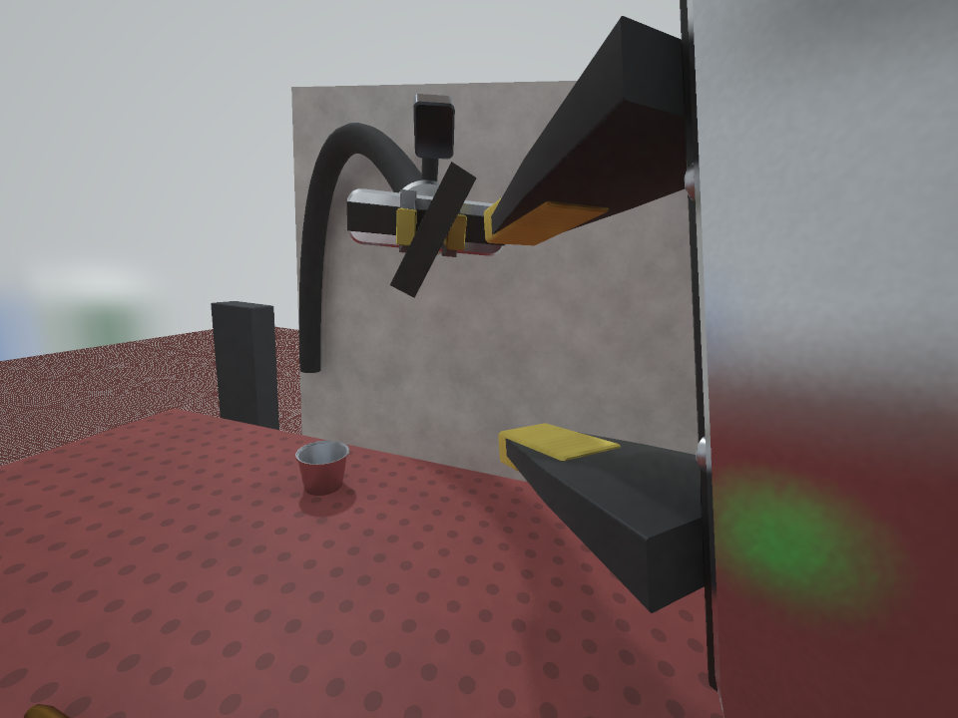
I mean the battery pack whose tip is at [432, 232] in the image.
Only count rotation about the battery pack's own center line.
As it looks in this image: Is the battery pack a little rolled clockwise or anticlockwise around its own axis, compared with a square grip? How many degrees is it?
24° clockwise
